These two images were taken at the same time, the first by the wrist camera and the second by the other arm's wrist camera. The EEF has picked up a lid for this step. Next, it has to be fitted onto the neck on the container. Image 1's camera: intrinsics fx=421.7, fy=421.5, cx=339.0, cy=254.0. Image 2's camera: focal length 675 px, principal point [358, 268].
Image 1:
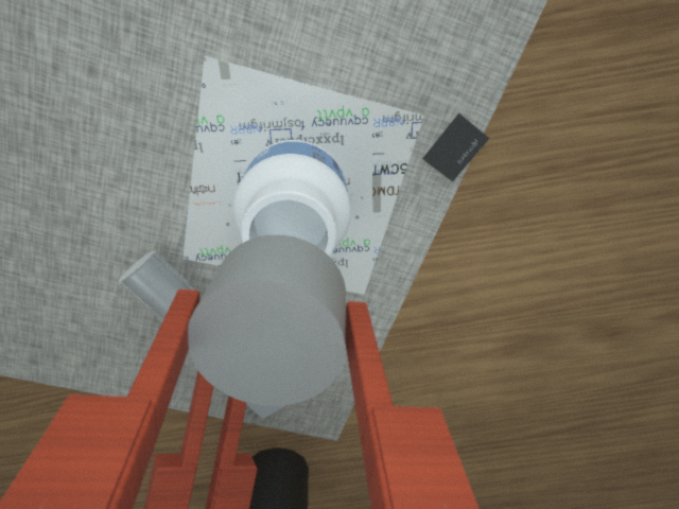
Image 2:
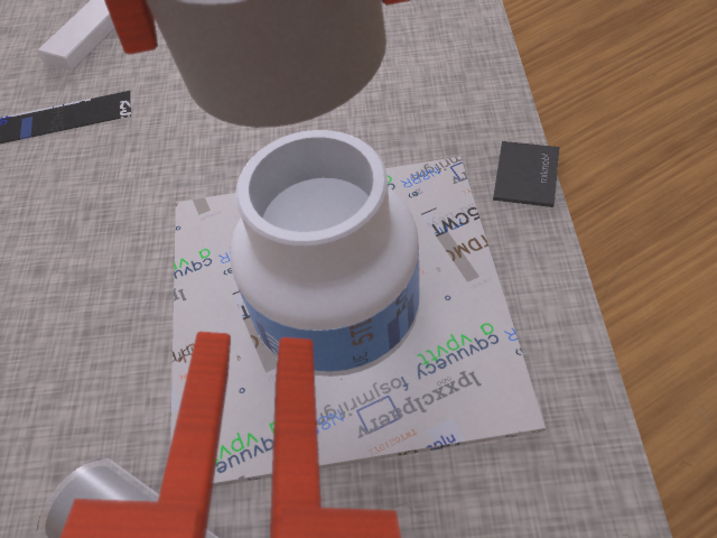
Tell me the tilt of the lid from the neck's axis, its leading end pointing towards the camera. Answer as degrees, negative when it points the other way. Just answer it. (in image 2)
-1
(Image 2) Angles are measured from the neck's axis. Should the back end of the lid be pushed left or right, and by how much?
Right, 4°
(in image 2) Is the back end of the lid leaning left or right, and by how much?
Left, 4°
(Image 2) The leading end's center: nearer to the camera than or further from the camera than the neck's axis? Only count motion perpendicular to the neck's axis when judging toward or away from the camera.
Nearer
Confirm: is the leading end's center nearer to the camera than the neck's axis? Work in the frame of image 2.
Yes
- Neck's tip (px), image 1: [288, 237]
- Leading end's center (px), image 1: [281, 293]
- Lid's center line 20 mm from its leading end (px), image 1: [272, 326]
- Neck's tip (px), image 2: [310, 182]
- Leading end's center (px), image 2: [284, 53]
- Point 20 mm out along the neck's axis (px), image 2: [300, 131]
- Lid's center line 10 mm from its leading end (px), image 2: [273, 17]
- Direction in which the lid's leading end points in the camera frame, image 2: [0.14, 0.54, 0.83]
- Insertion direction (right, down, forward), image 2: [0.08, 0.56, 0.82]
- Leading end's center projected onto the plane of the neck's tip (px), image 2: [312, 185]
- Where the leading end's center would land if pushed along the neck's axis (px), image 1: [288, 240]
